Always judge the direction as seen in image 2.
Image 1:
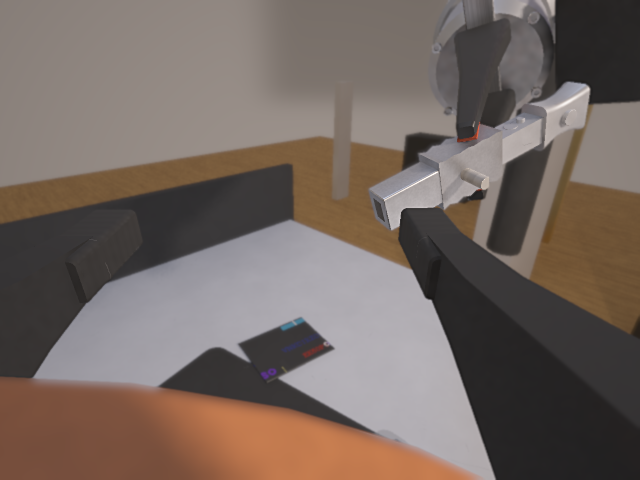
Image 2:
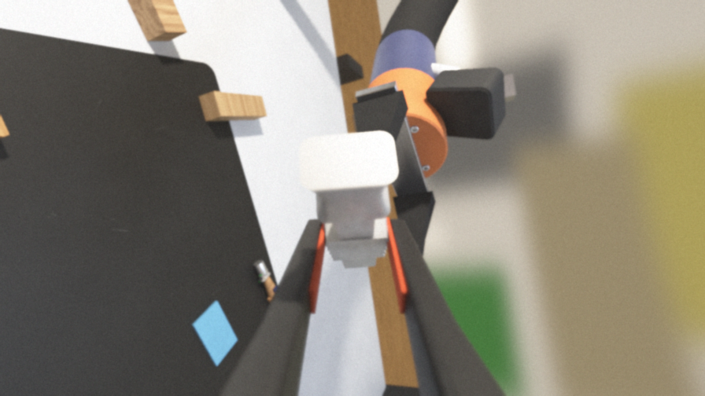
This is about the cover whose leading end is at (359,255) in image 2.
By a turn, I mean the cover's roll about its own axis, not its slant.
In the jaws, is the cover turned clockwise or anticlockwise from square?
Anticlockwise
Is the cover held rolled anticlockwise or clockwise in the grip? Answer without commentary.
Anticlockwise
